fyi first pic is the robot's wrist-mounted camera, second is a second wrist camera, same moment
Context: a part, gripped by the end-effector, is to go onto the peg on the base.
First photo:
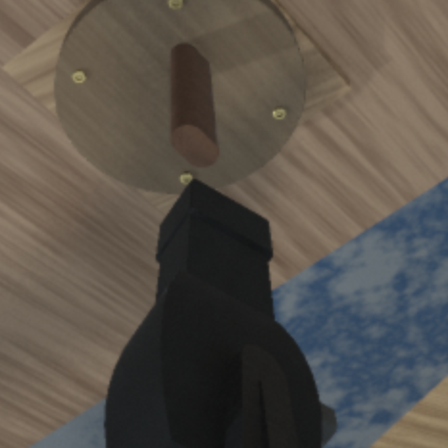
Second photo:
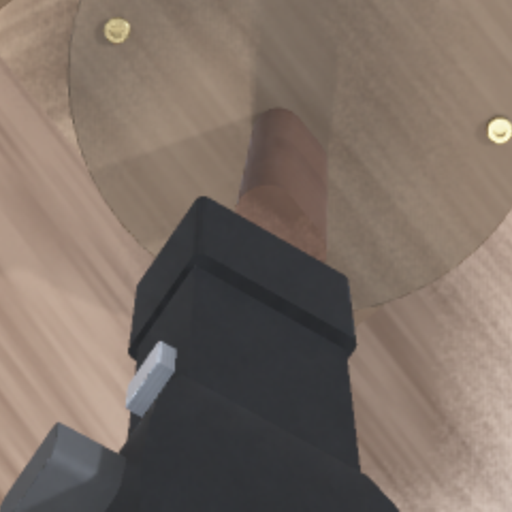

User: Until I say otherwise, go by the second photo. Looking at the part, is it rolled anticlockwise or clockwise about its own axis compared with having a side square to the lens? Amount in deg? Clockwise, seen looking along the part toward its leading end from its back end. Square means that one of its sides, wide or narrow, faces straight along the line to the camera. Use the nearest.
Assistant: 32 degrees clockwise
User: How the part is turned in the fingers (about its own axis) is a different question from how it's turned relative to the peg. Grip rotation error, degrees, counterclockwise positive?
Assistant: +6°
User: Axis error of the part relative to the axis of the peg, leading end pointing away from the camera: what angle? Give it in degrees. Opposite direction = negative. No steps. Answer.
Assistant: -10
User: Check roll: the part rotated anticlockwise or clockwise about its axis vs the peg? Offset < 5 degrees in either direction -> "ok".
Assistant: anticlockwise
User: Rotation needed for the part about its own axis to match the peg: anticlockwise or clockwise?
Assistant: clockwise
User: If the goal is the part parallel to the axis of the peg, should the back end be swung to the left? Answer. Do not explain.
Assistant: yes
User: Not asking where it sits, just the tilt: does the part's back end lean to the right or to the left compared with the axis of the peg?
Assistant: right
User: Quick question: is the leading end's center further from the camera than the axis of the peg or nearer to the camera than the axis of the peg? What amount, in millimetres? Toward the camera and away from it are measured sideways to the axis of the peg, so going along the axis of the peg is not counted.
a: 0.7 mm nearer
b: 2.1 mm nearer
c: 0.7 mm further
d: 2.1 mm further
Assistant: b
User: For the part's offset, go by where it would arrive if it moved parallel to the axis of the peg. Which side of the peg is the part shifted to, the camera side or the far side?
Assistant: The camera side, 2.1 mm.
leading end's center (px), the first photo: (214, 223)
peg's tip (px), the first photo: (194, 146)
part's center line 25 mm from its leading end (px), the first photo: (214, 289)
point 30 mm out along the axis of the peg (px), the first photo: (199, 224)
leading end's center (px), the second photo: (242, 283)
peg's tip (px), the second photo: (280, 234)
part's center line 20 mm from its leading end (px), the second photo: (242, 382)
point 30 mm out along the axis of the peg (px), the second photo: (272, 315)
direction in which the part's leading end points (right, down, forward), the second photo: [-0.01, -0.26, 0.97]
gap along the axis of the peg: 27.0 mm
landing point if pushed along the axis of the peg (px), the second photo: (254, 214)
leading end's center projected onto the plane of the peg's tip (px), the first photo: (208, 154)
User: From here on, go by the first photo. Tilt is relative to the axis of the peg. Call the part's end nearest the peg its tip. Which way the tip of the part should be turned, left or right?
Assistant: It should be turned to the left.
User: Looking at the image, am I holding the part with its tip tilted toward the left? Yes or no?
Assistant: No
